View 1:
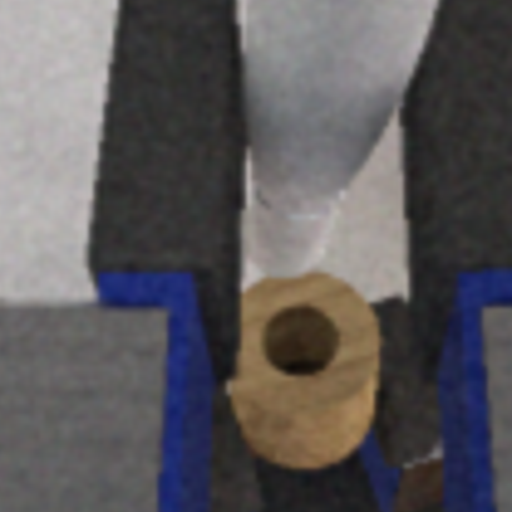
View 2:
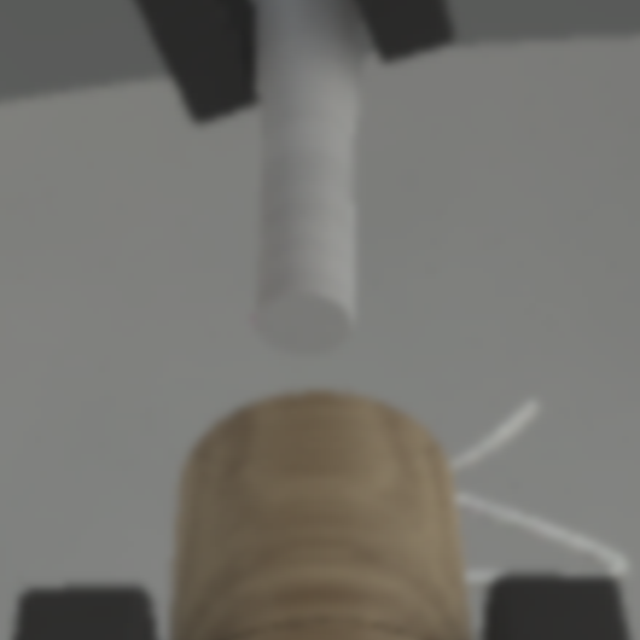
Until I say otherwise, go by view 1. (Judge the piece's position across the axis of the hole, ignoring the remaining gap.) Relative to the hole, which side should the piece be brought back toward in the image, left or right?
Right

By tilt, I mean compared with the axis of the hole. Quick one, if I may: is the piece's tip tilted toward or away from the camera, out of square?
Away

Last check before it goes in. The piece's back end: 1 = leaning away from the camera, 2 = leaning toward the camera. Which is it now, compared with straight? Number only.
2

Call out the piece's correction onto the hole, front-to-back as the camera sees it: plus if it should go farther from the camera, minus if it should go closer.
-2.0 mm

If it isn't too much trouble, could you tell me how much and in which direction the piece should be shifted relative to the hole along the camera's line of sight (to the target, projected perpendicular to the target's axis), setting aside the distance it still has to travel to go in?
2.0 mm toward the camera

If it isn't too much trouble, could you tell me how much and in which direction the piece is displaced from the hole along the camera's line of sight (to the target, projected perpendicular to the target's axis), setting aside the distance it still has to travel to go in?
2.0 mm away from the camera

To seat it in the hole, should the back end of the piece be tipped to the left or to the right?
left

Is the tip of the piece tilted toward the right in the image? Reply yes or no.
no

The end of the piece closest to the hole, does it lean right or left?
It leans left.
